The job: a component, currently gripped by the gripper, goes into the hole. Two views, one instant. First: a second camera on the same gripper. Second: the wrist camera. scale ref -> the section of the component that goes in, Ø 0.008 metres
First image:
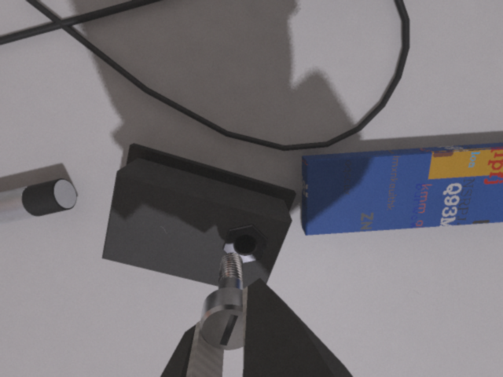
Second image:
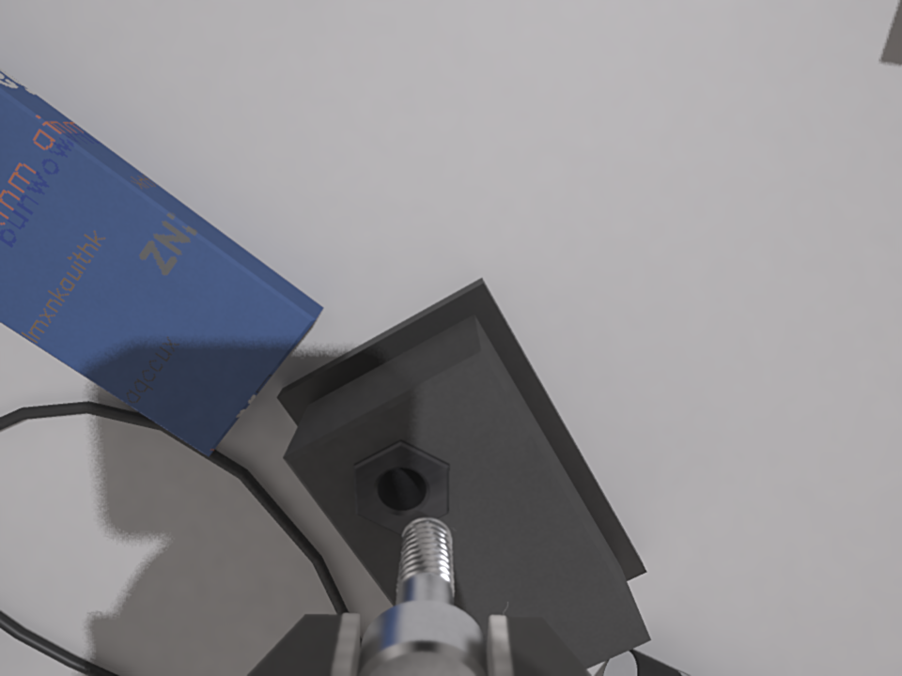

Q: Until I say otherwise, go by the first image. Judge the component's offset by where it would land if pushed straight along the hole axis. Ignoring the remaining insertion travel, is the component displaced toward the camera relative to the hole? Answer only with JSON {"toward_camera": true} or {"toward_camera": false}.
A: {"toward_camera": false}
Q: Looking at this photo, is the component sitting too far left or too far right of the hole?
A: It's sitting too far left.
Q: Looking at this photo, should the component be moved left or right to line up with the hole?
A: It should be moved right.
